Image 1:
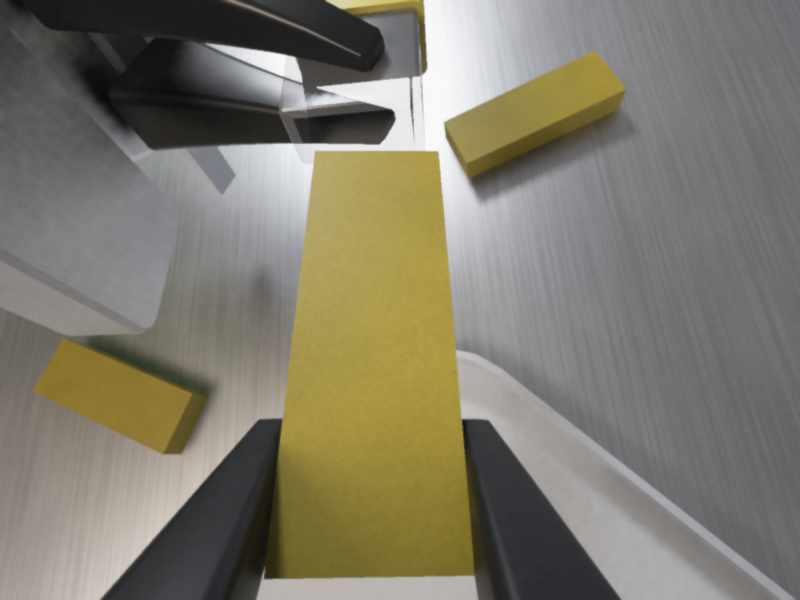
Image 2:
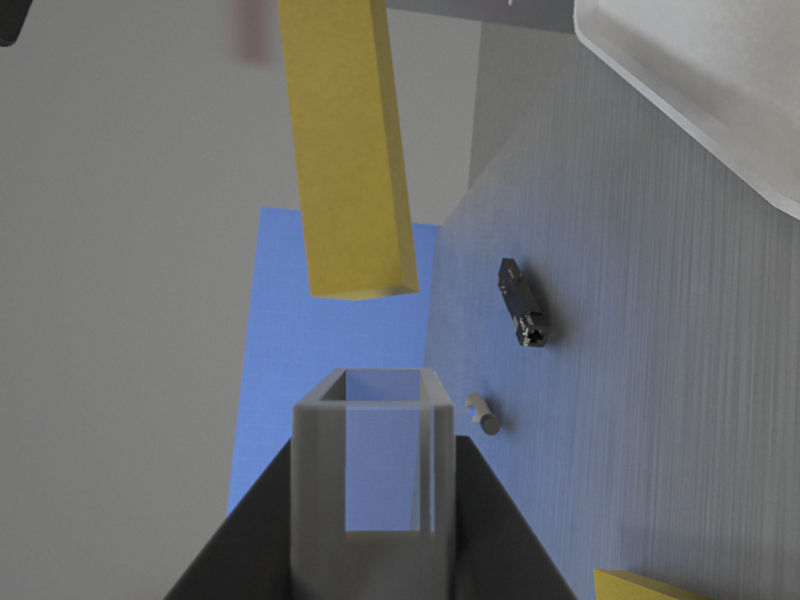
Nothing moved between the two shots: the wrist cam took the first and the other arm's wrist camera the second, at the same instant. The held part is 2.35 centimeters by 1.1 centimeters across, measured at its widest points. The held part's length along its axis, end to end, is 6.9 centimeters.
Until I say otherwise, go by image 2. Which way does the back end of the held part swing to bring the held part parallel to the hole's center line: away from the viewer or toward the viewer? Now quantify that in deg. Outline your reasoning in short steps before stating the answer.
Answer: If it were straight, the held part would be seen about 92° from end-on
It's seen about 93° from end-on
Its back end leans 93 - 92 = 1° away from the viewer, so its tip points toward the viewer
Answer: 1° toward

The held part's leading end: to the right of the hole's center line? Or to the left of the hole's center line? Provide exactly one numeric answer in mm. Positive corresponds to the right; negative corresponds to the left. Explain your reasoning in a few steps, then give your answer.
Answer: Tip at (374, 294), hole at (379, 382)
Gap along the axis ≈ 11.5 mm
Pushed straight in, it lands at (374, 376)
Its miss has a component of 5.0 px to the left
Scale that way ≈ 7.42 px/mm
Offset = 5.0 / 7.42 = 0.7 mm
Answer: -0.7

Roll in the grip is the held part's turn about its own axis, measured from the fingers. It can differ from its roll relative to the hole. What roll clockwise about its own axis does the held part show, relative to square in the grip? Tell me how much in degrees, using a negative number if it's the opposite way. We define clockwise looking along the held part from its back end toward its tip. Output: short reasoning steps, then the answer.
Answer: Across its tip, its midline runs from (336, 299) to (413, 289)
Square in the fingers, that would run from (336, 299) to (413, 289)
So it's rolled about 0°
Answer: 0

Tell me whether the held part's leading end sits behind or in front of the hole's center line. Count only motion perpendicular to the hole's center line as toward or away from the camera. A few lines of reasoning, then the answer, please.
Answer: Image 2: tip at (374, 294), hole at (379, 382)
Image 1: tip at (377, 172), hole at (356, 134)
Let g be the gap along the axis, d the offset away from image 2's camera, and s the offset to the right in image 2
s ≈ -0.7 mm
In image 2 it looks 12.2 mm out along the axis: 0.99 g + 0.16 d = 12.2
In image 1 it looks 4.6 mm across the axis (right is positive): 0.96 d + 0.27 s = 4.6
Solving: g = 11.5 mm, d = 5.0 mm
Answer: Behind

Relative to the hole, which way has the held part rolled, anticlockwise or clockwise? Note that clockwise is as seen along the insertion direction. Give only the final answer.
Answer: Clockwise

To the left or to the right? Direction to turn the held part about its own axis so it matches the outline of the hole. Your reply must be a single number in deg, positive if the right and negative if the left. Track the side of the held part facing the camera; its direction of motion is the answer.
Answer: +7

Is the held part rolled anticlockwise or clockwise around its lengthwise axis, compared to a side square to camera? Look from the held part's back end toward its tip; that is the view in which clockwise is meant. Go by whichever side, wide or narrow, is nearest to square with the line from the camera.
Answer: Clockwise
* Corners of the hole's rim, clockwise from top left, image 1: (292, 118), (410, 107), (414, 148), (309, 157)
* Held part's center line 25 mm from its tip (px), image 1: (376, 276)
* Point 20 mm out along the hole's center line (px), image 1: (353, 212)
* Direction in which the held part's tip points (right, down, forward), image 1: [-0.01, -0.86, 0.51]
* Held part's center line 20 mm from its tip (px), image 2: (358, 154)
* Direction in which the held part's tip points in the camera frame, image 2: [0.12, 0.99, -0.03]
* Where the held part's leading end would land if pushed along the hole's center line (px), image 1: (378, 128)

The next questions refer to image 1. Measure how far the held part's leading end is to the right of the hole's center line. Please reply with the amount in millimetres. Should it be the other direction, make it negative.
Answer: +4.6

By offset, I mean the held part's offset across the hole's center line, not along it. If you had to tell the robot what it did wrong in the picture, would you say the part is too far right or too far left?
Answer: I'd say it's too far right.

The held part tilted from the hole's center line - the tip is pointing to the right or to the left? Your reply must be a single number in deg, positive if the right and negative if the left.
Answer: 0
